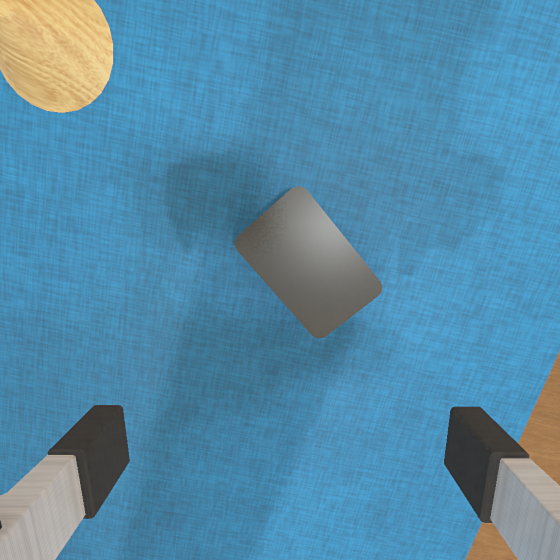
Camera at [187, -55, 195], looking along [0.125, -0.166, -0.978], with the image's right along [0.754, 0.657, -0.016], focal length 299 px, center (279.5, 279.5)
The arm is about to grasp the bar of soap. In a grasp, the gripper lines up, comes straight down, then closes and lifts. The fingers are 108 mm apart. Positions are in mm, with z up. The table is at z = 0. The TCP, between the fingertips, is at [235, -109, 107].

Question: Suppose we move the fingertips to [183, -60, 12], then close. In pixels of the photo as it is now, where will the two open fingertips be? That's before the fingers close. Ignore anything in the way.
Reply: [184, 220] and [363, 218]

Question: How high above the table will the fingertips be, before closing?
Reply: 12 mm

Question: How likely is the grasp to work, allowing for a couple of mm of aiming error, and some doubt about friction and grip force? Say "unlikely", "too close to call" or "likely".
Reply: unlikely

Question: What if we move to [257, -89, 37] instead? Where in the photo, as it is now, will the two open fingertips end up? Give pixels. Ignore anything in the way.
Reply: [242, 347] and [433, 347]

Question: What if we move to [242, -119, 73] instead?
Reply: [165, 405] and [401, 406]

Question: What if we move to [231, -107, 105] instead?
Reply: [124, 420] and [440, 421]

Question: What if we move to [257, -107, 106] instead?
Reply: [181, 465] and [491, 468]

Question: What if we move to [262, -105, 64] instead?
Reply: [222, 398] and [443, 399]

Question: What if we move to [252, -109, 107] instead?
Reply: [167, 462] and [480, 465]

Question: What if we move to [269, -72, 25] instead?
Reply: [278, 330] and [459, 330]
